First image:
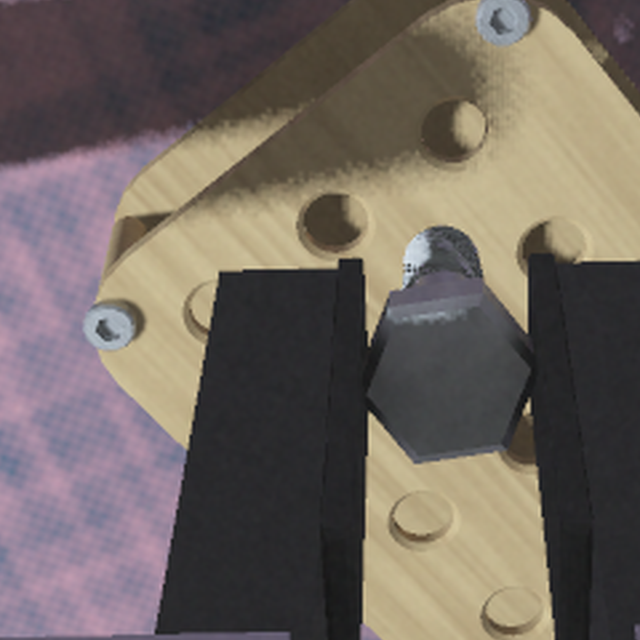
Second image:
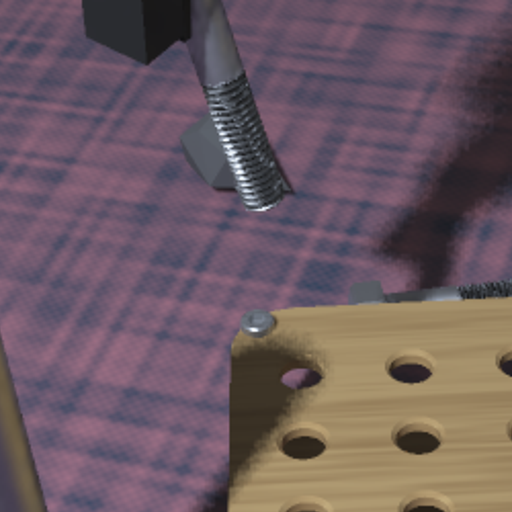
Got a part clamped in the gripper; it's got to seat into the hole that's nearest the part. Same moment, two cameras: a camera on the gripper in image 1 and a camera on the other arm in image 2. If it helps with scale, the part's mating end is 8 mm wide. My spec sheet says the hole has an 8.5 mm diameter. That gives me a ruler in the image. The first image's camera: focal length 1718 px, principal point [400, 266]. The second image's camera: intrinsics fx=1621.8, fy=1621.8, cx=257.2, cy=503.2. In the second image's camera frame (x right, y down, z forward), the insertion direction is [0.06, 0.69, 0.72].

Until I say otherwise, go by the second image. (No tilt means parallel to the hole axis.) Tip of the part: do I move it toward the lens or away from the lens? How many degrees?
Away from the lens, 6°
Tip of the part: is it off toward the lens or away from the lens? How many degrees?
Toward the lens, 6°
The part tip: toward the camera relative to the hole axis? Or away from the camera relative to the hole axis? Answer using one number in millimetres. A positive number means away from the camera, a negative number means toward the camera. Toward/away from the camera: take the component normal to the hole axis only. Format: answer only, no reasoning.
-2.6
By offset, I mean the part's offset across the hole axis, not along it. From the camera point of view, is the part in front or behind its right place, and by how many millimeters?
In front, 2.6 mm
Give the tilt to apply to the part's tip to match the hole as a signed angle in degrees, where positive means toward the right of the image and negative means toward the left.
-14°
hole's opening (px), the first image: [454, 134]
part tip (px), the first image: [441, 261]
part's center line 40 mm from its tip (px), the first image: [447, 353]
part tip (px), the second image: [264, 200]
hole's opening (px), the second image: [301, 371]
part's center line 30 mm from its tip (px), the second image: [211, 46]
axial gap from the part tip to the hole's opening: 42.5 mm
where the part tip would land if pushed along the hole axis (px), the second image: [276, 381]
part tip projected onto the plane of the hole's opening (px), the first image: [414, 119]
